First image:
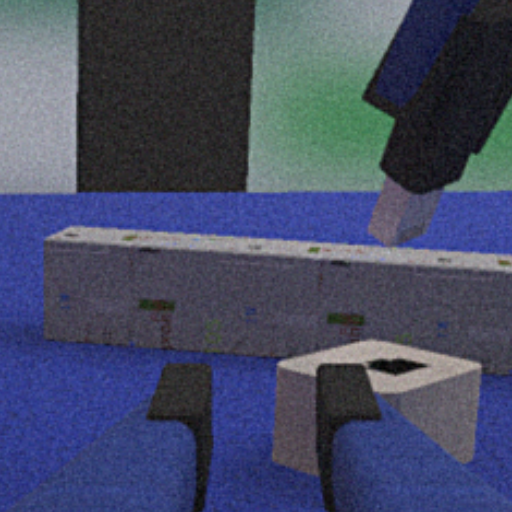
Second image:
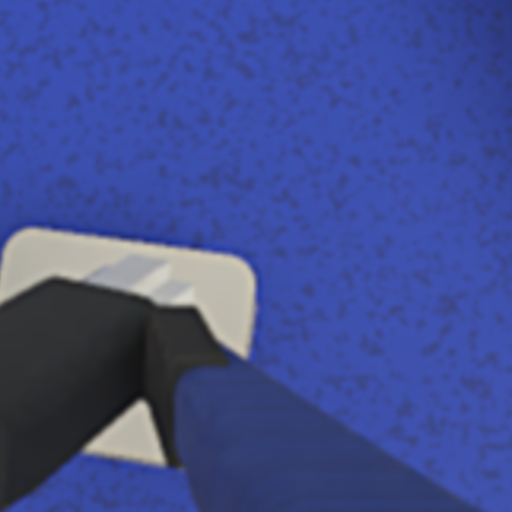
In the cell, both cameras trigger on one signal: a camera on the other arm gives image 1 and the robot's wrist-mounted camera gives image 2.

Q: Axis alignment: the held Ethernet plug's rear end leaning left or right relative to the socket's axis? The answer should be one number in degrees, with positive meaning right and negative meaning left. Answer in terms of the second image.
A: -18
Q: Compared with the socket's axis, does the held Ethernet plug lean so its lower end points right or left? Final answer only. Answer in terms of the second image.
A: Right
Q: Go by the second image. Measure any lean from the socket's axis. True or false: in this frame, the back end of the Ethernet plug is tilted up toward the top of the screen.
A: False
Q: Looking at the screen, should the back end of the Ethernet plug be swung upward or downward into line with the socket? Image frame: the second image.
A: upward
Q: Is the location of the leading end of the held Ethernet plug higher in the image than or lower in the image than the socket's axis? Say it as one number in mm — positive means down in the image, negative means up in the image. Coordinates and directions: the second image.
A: -5.2
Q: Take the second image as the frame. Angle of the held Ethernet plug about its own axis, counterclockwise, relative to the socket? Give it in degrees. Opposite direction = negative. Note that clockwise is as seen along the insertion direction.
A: -3
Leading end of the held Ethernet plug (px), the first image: (396, 232)
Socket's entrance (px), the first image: (397, 366)
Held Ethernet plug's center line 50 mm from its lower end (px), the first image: (481, 12)
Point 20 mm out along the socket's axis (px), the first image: (405, 270)
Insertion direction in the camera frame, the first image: [-0.05, 0.97, 0.24]
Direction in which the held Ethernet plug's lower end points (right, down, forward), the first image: [-0.23, 0.72, 0.66]
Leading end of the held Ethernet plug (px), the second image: (147, 300)
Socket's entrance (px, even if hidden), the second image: (119, 369)
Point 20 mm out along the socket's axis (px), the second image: (102, 350)
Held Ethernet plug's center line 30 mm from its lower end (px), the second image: (38, 375)
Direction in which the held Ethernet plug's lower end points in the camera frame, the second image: [0.45, -0.26, 0.85]
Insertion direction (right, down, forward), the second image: [0.18, 0.17, 0.97]
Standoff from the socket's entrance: 26.3 mm
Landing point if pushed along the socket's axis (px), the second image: (163, 331)
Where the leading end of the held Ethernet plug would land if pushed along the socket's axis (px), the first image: (387, 356)
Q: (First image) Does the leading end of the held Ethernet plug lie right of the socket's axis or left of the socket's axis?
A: Left
